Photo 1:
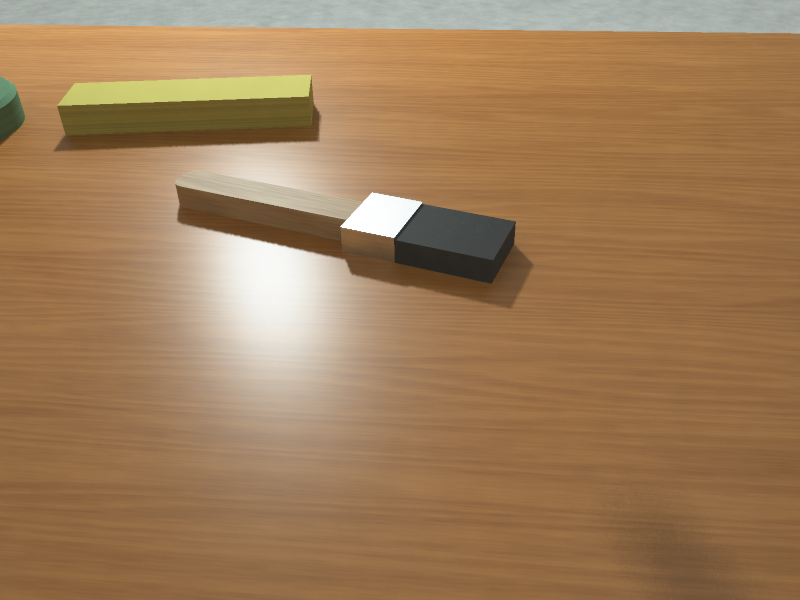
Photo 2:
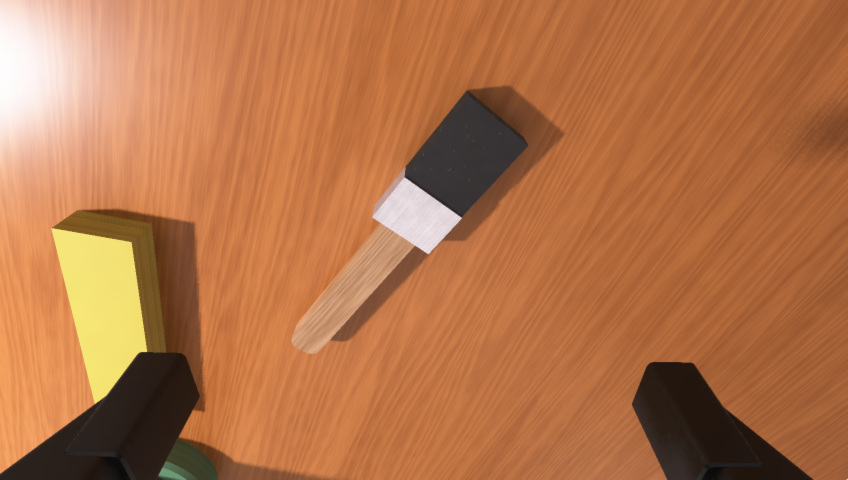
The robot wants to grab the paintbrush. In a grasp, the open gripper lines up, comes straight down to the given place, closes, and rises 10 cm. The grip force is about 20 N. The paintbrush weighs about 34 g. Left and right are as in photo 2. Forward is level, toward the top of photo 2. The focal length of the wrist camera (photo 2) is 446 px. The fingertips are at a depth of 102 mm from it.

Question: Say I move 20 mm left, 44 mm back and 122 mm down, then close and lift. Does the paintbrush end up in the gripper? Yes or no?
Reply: Yes
